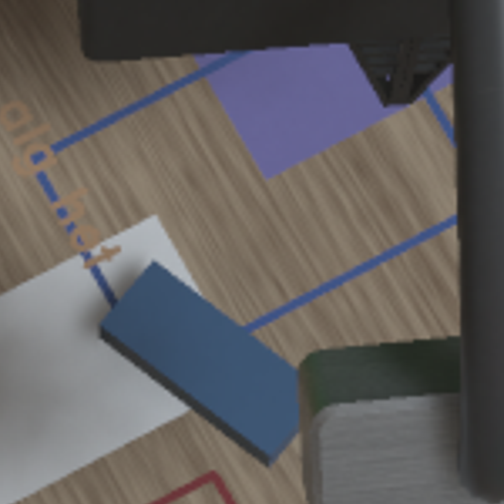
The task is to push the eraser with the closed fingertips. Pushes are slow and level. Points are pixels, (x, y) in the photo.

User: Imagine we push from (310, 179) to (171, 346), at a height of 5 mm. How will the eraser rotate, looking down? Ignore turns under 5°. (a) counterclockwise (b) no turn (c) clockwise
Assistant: a
